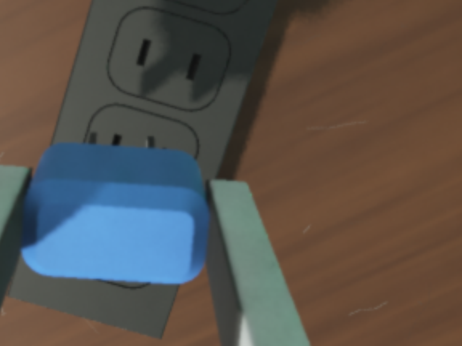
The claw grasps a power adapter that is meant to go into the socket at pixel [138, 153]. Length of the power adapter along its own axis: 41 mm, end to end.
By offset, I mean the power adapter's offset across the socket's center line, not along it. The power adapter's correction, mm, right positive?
4.3 mm
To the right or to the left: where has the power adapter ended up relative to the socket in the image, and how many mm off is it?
To the left, 4.3 mm
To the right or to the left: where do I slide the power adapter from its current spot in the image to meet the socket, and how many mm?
To the right, 4.3 mm
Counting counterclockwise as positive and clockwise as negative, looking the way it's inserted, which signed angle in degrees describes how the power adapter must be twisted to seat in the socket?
-12°
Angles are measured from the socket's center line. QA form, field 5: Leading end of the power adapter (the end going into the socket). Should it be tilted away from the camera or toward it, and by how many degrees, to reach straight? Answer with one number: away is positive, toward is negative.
-3°
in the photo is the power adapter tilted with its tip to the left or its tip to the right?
left
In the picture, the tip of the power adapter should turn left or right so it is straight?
right
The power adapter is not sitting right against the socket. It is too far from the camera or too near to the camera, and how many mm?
Too near to the camera, by 8.8 mm.
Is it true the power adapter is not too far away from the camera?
Yes
